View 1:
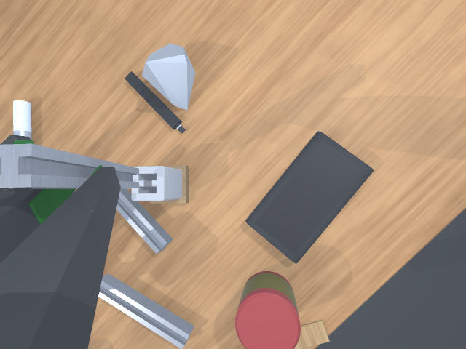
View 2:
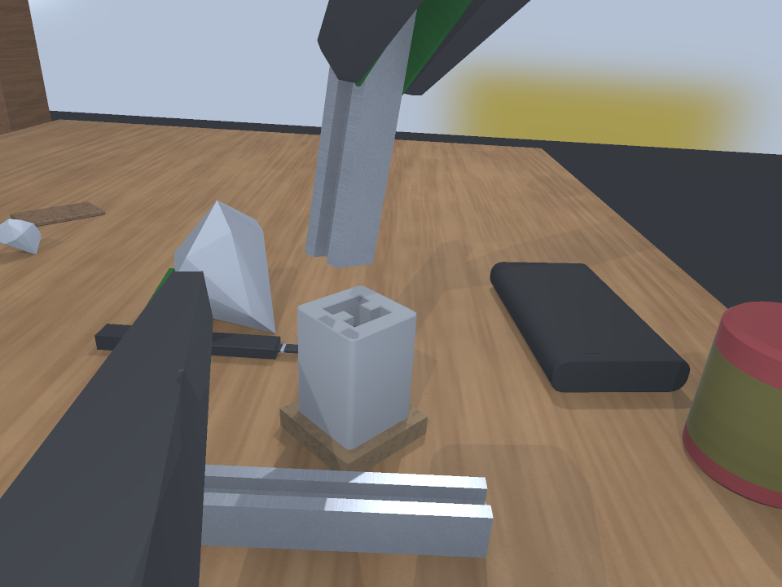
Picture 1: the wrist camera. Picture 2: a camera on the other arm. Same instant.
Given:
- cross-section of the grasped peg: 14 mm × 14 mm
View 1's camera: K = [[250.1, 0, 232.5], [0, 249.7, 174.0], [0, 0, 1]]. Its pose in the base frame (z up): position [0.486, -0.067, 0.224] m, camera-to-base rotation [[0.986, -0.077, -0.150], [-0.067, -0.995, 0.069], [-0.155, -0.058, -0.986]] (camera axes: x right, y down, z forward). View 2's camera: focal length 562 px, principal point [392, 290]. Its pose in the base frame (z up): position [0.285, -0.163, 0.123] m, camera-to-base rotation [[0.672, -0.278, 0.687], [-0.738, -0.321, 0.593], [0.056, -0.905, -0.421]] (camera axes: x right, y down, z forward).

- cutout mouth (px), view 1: [147, 183]
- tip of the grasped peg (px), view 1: [129, 178]
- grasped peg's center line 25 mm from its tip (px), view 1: [112, 176]
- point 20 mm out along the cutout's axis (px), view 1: [133, 182]
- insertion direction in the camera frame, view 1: [0.15, 0.06, 0.99]
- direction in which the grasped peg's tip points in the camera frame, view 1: [-0.01, 0.06, 1.00]
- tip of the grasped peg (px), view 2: [338, 258]
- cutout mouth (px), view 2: [357, 309]
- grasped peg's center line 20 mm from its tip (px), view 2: [349, 189]
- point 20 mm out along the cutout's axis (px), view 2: [359, 247]
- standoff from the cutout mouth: 17 mm
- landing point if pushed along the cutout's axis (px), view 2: [338, 310]
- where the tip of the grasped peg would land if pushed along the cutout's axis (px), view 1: [141, 179]
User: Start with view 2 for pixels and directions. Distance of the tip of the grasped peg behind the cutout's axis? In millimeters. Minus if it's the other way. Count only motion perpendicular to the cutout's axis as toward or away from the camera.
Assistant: -1
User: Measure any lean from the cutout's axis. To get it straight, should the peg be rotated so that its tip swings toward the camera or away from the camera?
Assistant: Away from the camera
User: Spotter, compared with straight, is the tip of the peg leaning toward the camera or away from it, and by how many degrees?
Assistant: Toward the camera, 6°
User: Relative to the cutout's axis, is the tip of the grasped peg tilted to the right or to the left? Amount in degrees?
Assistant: 7° left
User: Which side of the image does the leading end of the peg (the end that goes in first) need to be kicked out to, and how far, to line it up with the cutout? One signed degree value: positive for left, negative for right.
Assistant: -7°
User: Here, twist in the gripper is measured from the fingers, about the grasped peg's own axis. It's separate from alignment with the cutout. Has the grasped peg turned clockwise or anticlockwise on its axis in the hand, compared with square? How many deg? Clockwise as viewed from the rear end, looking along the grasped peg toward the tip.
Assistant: 1° anticlockwise
